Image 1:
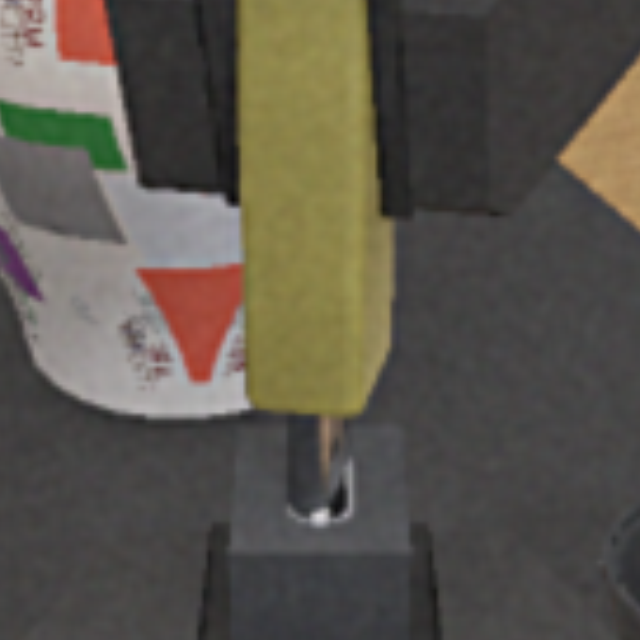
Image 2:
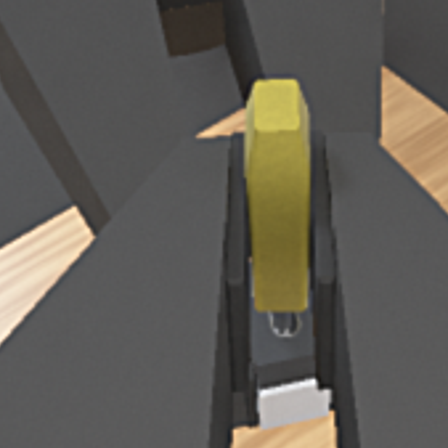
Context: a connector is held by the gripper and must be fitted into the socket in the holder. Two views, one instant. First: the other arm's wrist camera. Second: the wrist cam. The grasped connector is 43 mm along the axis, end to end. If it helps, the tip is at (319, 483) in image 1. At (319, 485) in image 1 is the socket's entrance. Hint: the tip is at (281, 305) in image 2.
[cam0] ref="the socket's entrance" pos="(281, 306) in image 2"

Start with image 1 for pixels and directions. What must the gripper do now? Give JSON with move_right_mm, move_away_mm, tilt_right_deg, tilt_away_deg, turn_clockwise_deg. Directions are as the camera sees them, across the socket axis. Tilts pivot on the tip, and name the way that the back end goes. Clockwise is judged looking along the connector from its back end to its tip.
{"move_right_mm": 0.0, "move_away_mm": 0.1, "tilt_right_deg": 0, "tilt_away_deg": 0, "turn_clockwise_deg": -12}
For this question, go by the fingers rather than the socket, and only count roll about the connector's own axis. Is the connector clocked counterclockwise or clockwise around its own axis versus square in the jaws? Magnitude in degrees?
0 deg
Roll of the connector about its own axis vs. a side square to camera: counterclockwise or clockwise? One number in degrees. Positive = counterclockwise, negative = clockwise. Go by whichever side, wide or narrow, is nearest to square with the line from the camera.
-12
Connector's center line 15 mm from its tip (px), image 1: (319, 248)
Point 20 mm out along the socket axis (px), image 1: (319, 164)
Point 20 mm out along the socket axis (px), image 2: (279, 227)
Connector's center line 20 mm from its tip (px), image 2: (279, 226)
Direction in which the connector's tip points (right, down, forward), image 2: [0.02, 0.54, 0.84]
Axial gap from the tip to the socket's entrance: 0.2 mm
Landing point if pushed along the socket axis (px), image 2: (281, 305)
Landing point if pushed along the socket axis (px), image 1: (319, 486)
